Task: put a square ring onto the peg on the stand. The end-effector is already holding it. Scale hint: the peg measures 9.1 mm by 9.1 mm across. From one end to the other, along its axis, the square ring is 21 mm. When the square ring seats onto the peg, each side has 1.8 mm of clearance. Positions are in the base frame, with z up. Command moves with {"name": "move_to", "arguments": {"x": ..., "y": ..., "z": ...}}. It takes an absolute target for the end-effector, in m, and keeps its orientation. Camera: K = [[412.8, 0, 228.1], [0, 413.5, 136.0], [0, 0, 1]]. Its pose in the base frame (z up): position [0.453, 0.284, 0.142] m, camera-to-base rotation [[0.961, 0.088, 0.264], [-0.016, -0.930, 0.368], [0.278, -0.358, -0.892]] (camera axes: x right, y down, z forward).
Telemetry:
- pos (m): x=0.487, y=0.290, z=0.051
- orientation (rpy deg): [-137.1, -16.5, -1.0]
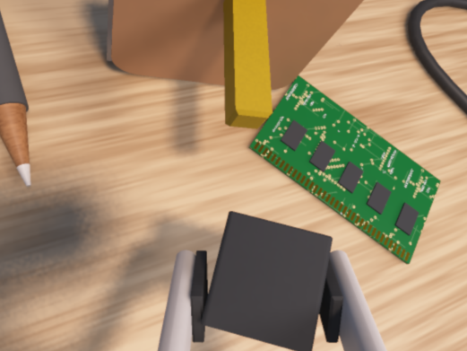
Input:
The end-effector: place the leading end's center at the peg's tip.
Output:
{"name": "move_to", "arguments": {"x": 0.482, "y": 0.315, "z": 0.049}}
